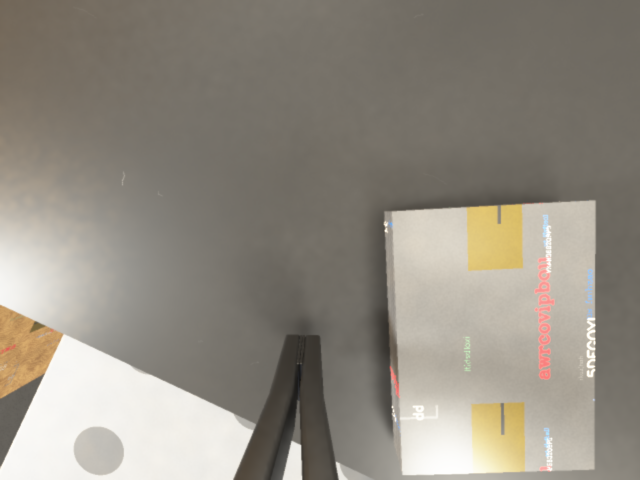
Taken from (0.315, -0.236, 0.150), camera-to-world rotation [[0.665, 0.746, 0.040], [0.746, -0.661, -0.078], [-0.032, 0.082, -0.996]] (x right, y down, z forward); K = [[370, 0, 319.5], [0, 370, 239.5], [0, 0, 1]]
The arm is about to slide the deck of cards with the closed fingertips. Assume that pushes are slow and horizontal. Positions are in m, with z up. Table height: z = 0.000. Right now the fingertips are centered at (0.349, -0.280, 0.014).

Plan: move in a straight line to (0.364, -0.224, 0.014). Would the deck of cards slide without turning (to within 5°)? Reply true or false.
false

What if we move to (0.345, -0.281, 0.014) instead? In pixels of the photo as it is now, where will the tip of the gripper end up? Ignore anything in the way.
(295, 348)

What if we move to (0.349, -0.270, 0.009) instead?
(323, 332)

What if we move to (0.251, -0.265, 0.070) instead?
(33, 79)

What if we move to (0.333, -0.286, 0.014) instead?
(263, 333)

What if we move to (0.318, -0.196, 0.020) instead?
(423, 139)
